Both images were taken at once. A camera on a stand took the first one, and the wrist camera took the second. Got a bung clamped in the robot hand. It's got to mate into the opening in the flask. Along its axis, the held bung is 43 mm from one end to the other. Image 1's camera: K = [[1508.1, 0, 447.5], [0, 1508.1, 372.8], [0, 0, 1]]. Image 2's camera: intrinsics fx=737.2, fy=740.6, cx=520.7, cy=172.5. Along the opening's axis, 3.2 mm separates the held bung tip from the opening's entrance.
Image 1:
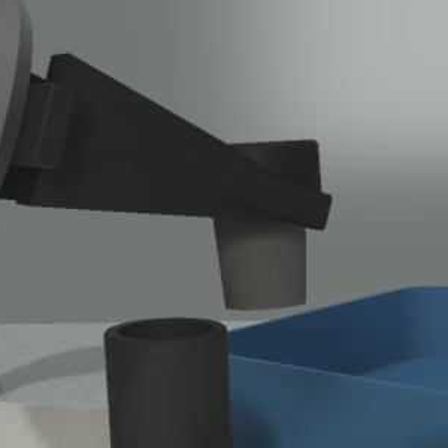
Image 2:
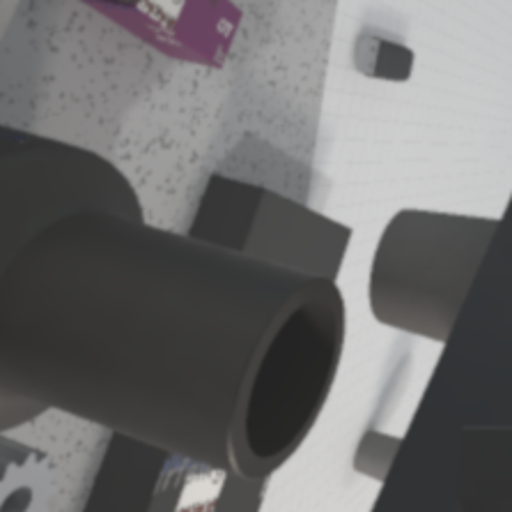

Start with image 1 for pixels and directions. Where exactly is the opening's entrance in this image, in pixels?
x=165, y=329
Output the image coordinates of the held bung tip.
x=265, y=304
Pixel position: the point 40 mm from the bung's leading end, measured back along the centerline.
x=254, y=156
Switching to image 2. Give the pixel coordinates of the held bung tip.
x=397, y=265
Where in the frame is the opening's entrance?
x=295, y=376
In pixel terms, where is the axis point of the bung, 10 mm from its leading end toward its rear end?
x=446, y=276
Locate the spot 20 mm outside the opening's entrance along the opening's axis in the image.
x=411, y=415
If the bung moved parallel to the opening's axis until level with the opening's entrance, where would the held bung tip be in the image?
x=382, y=261
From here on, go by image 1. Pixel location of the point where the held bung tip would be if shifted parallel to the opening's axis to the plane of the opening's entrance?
x=266, y=316
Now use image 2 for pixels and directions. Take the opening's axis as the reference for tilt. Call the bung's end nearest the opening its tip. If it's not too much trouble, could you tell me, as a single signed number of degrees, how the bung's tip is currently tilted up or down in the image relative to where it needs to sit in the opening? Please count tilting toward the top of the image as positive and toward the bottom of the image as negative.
-3°
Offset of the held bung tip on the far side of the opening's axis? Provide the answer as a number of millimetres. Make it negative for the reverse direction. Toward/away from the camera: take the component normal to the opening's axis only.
18.6
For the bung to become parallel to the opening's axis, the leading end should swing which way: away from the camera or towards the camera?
Towards
